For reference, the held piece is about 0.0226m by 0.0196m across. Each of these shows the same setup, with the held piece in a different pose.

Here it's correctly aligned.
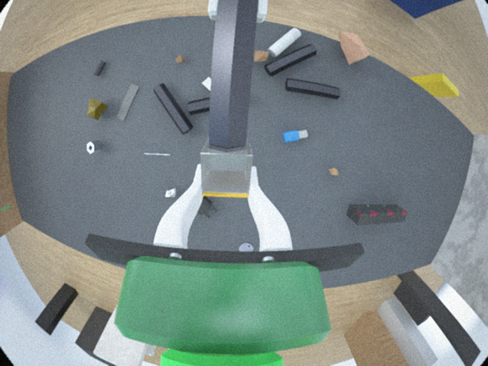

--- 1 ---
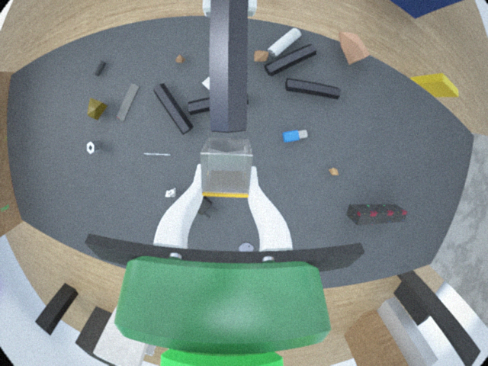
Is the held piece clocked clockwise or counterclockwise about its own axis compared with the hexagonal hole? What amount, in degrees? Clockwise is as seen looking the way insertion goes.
0°

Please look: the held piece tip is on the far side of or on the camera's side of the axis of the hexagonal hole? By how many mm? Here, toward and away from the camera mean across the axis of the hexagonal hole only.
4.7 mm to the far side
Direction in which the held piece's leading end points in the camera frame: [-0.01, 0.90, 0.43]

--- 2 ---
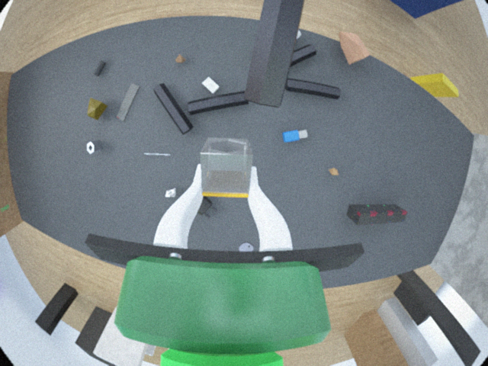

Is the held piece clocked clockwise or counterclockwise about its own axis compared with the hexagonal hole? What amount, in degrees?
18° clockwise

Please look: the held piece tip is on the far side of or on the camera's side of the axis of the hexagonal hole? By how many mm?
6.4 mm to the far side
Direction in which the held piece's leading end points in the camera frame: [-0.18, 0.83, 0.53]

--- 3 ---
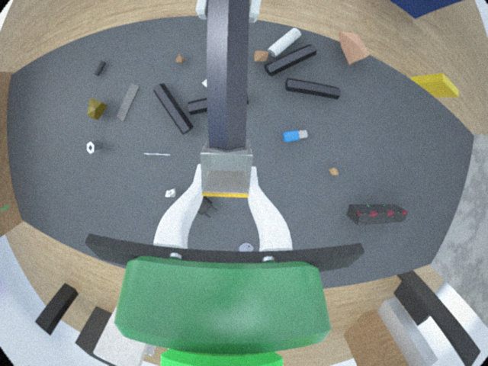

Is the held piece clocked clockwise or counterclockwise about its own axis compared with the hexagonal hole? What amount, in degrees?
1° counterclockwise

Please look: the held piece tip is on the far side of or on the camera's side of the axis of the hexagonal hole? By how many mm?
0.1 mm to the camera's side
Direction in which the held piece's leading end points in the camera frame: [-0.02, 0.87, 0.49]

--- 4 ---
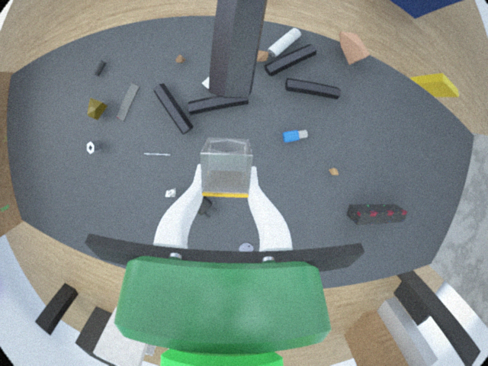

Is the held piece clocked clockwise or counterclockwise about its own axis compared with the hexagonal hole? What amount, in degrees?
11° clockwise

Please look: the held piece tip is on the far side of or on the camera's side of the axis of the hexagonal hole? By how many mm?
4.4 mm to the camera's side
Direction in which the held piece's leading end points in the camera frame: [-0.14, 0.73, 0.67]

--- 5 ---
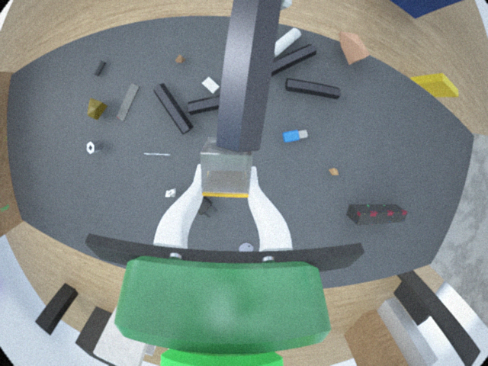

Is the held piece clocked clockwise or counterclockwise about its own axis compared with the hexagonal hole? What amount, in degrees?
0°

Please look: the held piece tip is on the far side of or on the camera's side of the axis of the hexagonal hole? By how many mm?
15.6 mm to the camera's side
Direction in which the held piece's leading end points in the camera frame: [-0.13, 0.87, 0.47]

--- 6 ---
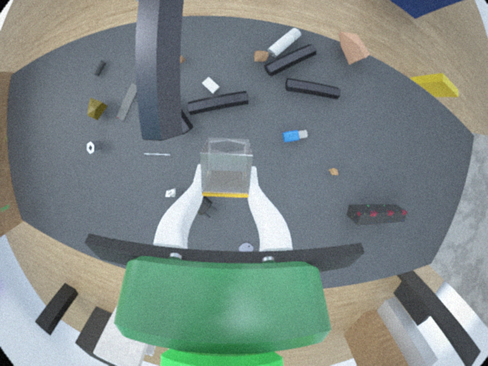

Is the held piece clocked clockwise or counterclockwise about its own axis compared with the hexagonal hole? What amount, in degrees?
18° counterclockwise

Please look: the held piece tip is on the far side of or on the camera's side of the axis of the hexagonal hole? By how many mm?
6.9 mm to the camera's side
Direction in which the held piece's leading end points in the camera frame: [-0.06, 0.85, 0.53]
